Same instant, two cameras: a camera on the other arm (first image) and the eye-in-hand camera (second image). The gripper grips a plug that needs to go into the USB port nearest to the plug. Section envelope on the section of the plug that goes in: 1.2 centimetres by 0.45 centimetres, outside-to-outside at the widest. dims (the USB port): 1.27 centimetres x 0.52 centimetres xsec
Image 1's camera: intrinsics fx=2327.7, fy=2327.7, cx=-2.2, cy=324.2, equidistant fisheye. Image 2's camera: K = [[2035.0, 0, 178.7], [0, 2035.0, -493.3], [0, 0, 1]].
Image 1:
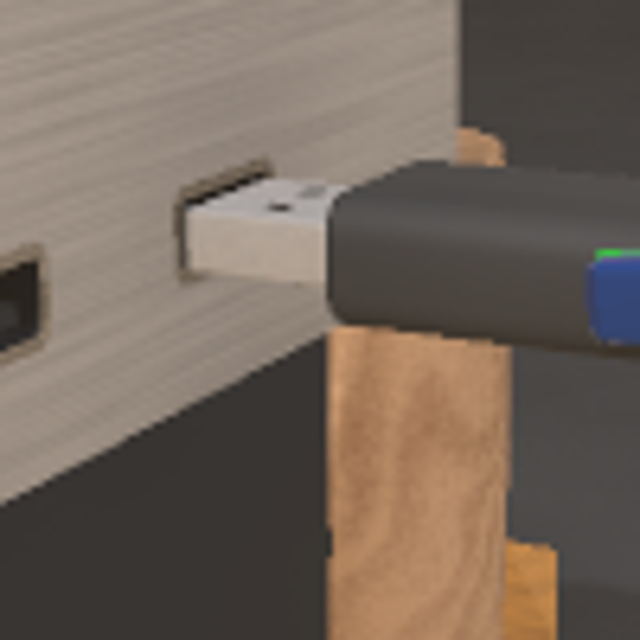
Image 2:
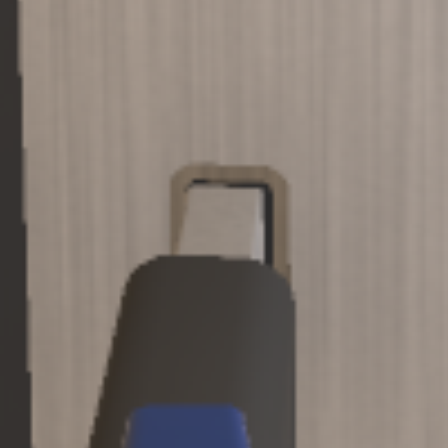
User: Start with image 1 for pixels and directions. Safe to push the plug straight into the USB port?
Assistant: Yes. It's lined up and straight, so guide it straight in.
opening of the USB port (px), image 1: (226, 219)
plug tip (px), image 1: (227, 223)
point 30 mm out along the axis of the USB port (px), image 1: (616, 260)
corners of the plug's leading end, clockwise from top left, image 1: (184, 209), (265, 177), (267, 236), (186, 271)
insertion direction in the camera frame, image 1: [-0.82, -0.11, 0.56]
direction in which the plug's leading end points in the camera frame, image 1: [-0.82, -0.11, 0.56]
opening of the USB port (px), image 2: (230, 279)
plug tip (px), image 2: (226, 278)
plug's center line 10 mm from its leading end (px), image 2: (213, 374)
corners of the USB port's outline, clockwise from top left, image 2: (185, 179), (272, 181), (274, 377), (189, 374)
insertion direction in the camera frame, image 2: [0.09, -0.16, 0.98]
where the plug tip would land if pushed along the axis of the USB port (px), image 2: (226, 276)
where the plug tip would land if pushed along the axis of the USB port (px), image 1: (225, 223)
